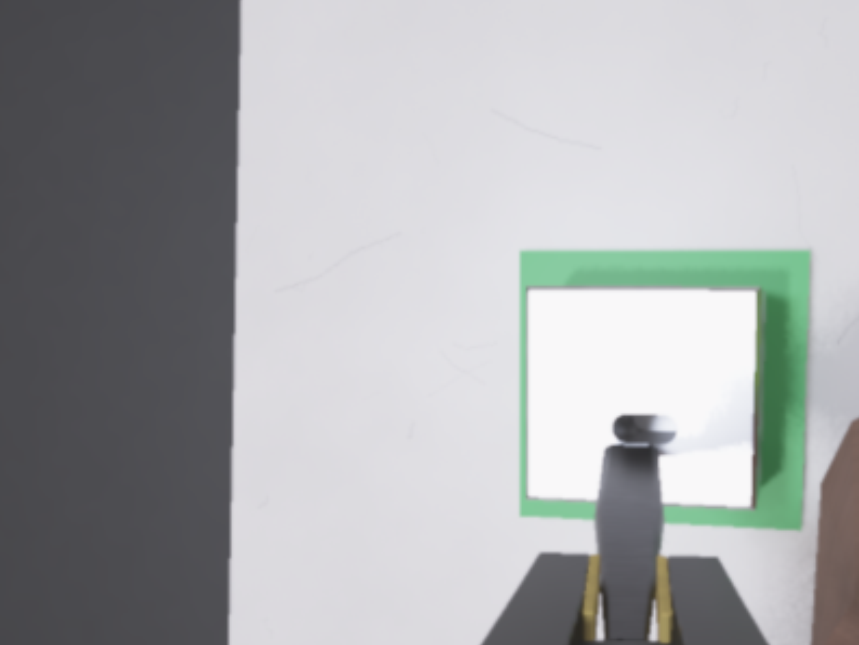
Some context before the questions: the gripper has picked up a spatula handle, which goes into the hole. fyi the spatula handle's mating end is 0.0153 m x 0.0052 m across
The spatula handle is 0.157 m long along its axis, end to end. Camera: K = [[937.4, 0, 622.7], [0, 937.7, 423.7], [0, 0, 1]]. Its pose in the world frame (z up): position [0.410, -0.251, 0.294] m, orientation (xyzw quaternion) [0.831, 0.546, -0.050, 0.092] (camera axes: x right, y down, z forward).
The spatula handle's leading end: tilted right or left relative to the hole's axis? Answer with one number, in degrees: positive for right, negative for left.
-10
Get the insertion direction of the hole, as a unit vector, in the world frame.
[0.00, 0.00, -1.00]
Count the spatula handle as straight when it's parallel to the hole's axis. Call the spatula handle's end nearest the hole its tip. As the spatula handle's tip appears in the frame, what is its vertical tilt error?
Tip tilted up
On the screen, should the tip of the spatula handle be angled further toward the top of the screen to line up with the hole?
No
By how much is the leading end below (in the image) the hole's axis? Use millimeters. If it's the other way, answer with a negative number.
5.7
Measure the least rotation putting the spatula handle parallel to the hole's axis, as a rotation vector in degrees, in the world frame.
[6, -11, 0]
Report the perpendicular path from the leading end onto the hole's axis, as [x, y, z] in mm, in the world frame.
[-3.8, 5.5, 0.0]
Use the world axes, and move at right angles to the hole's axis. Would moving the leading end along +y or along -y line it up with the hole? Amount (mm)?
5.5 mm +y
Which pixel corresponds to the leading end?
(630, 449)
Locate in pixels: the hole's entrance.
(644, 428)
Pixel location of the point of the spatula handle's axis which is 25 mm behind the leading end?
(630, 475)
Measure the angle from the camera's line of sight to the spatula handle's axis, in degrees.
15
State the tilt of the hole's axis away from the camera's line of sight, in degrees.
11
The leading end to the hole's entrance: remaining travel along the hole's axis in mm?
Hard to tell when looking along the axis: about 0 to 21 mm. A side view would settle it.
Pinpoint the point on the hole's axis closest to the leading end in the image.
(643, 429)
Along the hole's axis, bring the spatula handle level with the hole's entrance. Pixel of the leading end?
(631, 449)
